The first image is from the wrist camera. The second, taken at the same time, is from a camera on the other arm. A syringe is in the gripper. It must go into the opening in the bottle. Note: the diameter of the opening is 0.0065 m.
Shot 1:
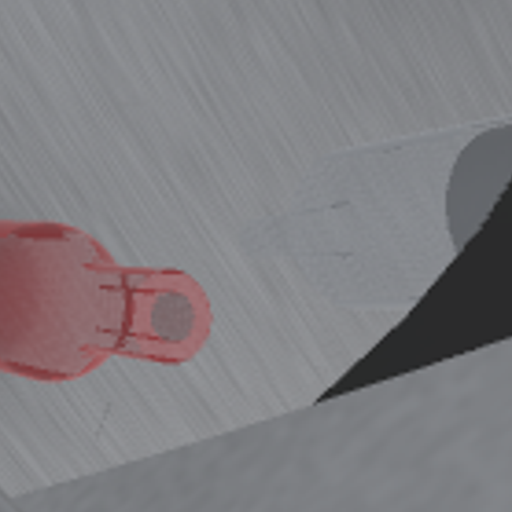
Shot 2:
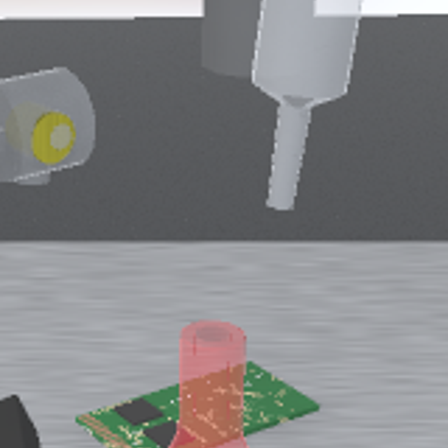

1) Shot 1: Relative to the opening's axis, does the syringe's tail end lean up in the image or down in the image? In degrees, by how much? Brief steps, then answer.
Tip at x=256, y=238
30 mm back along its center line: x=413, y=222
If it were straight, that would be at x=439, y=239
The difference has a component of 15.6 px up in the image
At about 10.82 px/mm, that's 15.6 / 10.82 = 1.4 mm
Its tail end leans asin(1.4 / 30) = 3° that way, so its tip points down in the image
Final answer: 3 deg up

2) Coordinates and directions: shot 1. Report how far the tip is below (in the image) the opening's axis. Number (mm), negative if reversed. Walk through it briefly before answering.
Tip at x=256, y=238, opening at x=172, y=317
Gap along the axis ≈ 26.1 mm
Pushed straight in, it lands at x=140, y=236
Its miss has a component of 78.0 px up in the image
Scale that way ≈ 7.99 px/mm
Offset = 78.0 / 7.99 = 9.8 mm
Final answer: -9.8

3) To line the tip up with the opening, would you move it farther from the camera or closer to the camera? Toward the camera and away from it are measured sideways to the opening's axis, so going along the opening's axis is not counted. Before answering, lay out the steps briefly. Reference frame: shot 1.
Shot 1: tip at x=256, y=238, opening at x=172, y=317
Shot 2: tip at x=280, y=205, opening at x=212, y=333
Let g be the gap along the axis, d the offset away from shot 1's camera, and s the offset downward in shot 1
s ≈ -9.8 mm
In shot 1 it looks 8.4 mm out along the axis: 0.51 g + 0.86 d + 0.05 s = 8.4
In shot 2 it looks 22.5 mm out along the axis: 0.89 g - 0.36 d + 0.27 s = 22.5
Solving: g = 26.2 mm, d = -5.2 mm
Final answer: farther

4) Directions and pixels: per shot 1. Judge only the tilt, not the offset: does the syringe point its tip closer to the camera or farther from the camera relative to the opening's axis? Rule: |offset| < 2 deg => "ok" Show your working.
Tip at x=256, y=238
30 mm back along its center line: x=413, y=222
If it were straight, that would be at x=439, y=239
The difference has a component of 25.3 px closer to the camera
At about 8.19 px/mm, that's 25.3 / 8.19 = 3.1 mm
Its tail end leans asin(3.1 / 30) = 6° that way, so its tip points farther from the camera
Final answer: farther
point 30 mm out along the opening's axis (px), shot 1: x=313, y=331
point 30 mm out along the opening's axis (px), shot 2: x=217, y=179
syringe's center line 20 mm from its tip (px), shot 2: x=297, y=92
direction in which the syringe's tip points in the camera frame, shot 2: [-0.08, 0.91, 0.41]
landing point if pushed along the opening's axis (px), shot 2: x=273, y=340

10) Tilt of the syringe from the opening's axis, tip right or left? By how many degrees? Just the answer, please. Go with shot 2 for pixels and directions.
6 deg left

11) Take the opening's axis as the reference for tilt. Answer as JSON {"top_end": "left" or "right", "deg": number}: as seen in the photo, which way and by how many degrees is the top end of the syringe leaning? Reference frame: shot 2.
{"top_end": "right", "deg": 6}
